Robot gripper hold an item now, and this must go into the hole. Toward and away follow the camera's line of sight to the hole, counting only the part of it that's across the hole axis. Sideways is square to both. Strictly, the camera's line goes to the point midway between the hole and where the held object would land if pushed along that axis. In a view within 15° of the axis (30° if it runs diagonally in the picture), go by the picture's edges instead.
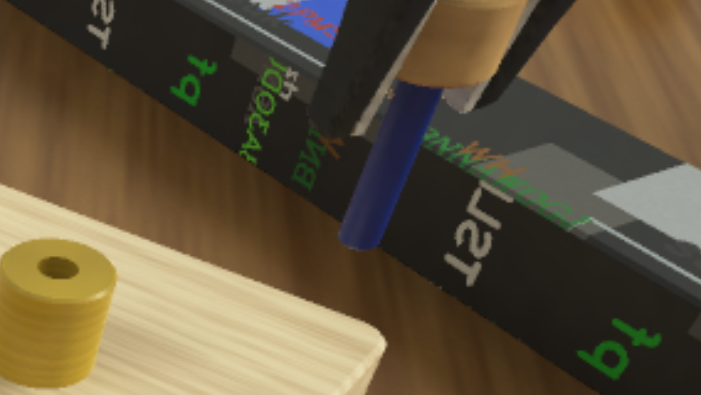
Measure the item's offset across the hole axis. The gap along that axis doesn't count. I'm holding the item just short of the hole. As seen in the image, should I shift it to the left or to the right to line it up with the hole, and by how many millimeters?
To the left, 32.0 mm

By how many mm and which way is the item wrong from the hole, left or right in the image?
32.0 mm right

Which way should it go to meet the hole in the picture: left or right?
Left

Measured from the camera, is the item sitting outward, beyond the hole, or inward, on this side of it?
Outward

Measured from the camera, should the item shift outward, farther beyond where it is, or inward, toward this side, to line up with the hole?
Inward

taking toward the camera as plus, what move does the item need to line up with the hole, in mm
+16.3 mm
